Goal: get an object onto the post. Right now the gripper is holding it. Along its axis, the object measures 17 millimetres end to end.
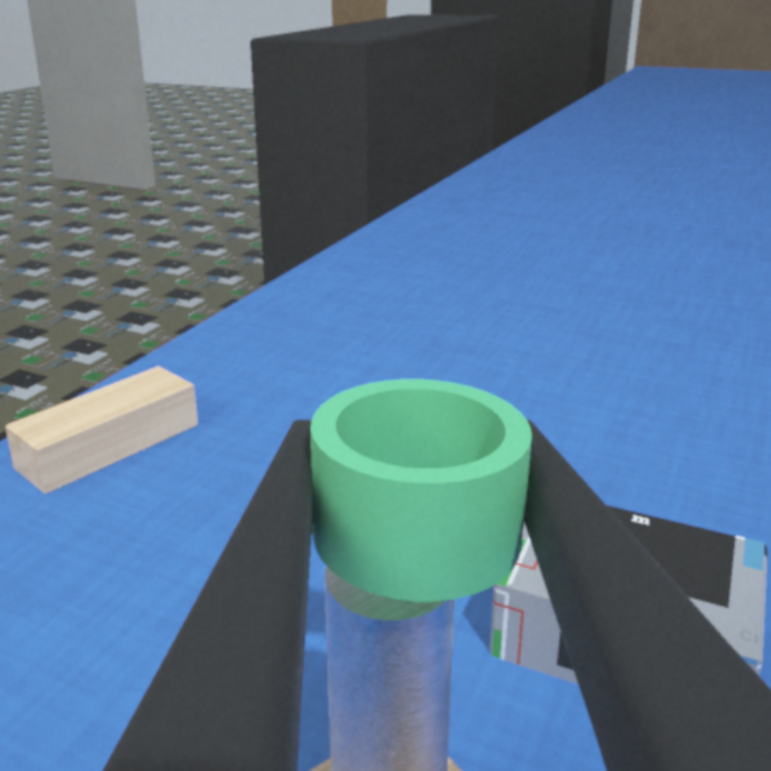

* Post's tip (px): (389, 573)
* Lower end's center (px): (416, 534)
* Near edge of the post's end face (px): (388, 620)
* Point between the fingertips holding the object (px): (411, 442)
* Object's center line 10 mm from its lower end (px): (418, 470)
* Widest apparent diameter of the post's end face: 131 px
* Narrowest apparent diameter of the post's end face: 87 px
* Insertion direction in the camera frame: [0.02, 0.92, 0.39]
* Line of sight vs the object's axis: 55 deg
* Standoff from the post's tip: 9.0 mm
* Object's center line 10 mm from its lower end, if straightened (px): (417, 472)
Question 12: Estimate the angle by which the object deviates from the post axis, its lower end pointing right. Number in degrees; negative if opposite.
-1
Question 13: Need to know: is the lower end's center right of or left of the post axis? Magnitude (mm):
3.6 mm right
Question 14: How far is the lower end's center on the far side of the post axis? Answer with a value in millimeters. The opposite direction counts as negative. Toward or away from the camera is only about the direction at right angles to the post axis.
-2.7
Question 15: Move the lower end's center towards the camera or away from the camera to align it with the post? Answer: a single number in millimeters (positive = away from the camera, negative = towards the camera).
2.7
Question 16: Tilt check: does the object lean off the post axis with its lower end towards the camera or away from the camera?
Towards
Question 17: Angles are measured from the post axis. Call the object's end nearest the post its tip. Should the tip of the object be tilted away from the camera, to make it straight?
Yes
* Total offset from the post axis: 4.5 mm
